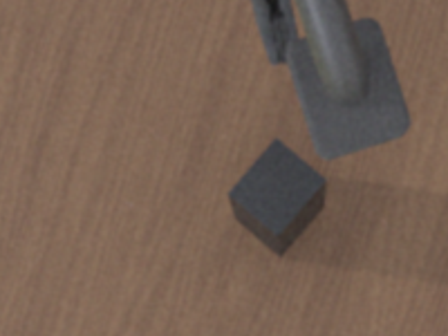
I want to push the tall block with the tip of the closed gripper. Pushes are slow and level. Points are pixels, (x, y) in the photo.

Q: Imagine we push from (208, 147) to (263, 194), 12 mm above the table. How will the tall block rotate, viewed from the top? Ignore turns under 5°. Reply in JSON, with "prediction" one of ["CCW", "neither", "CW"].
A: {"prediction": "neither"}
